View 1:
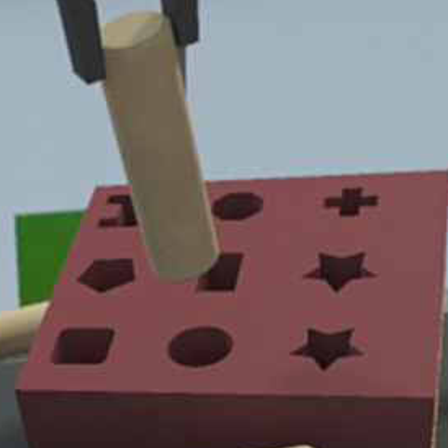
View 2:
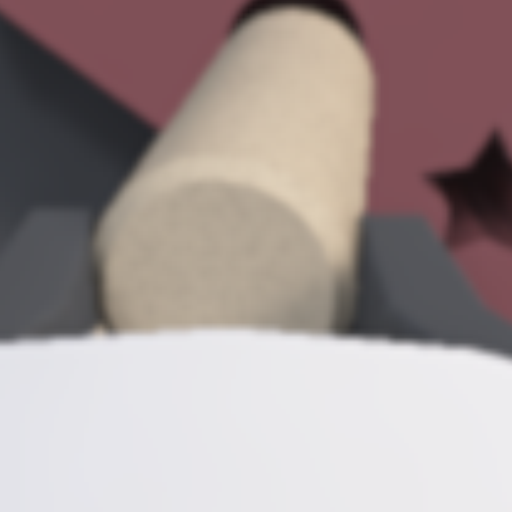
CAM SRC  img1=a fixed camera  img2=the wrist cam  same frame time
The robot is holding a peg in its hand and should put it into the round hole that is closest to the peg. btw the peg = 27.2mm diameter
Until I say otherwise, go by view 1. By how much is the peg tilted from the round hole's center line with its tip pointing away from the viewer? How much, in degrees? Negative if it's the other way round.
3
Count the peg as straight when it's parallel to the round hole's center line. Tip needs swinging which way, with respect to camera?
Toward the camera.
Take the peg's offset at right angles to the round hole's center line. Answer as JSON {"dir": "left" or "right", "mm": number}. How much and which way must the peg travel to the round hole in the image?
{"dir": "right", "mm": 2.6}
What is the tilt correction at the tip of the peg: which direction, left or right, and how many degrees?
Left, 6°
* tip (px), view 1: (185,262)
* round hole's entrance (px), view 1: (200,346)
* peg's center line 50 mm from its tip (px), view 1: (159,154)
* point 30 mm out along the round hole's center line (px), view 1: (194,287)
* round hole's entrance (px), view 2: (295,48)
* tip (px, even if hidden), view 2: (292,88)
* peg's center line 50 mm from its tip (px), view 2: (264,164)
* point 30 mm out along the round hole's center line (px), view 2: (303,78)
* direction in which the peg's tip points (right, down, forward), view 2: [0.12, -0.28, 0.95]
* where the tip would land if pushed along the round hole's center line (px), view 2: (283,43)
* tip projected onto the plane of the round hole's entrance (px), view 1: (193,347)
